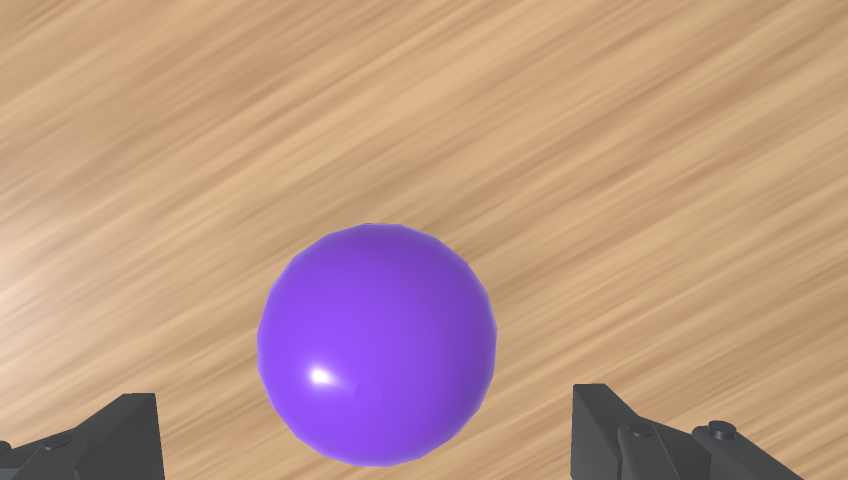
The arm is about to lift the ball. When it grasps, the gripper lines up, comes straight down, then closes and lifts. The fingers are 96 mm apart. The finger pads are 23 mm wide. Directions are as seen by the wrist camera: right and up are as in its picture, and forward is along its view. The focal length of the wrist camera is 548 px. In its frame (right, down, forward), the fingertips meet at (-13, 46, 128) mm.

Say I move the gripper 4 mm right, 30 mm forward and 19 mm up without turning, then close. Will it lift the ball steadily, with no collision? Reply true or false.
true
